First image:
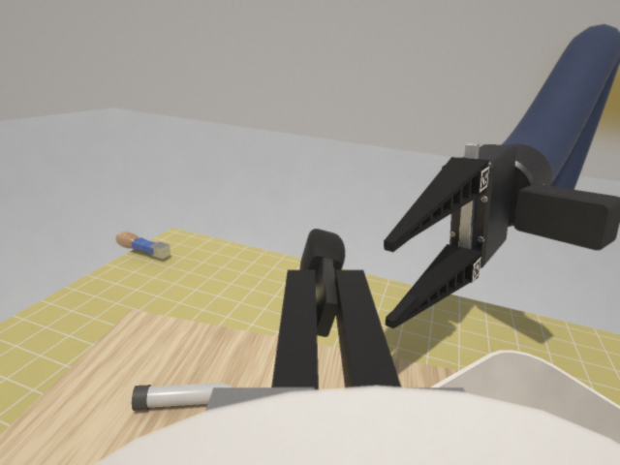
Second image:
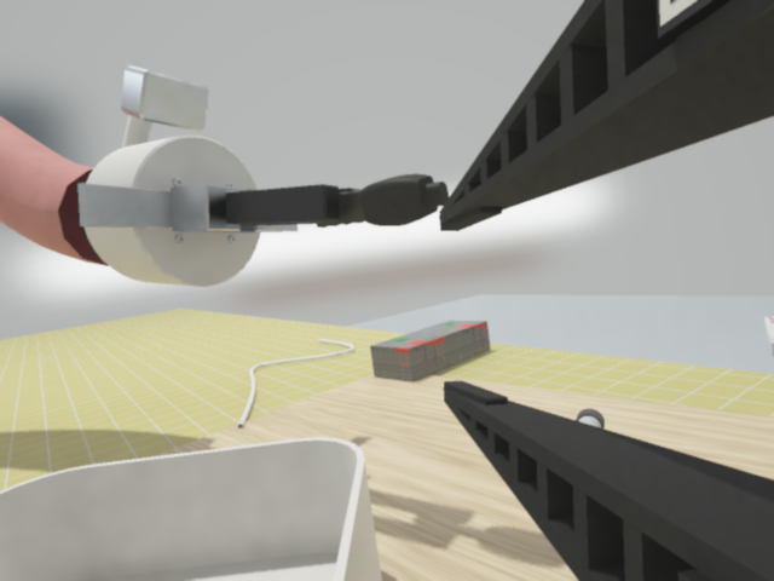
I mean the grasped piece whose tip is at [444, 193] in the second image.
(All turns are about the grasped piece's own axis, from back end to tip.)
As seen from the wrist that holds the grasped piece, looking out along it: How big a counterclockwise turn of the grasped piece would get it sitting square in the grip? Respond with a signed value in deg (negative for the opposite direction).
16
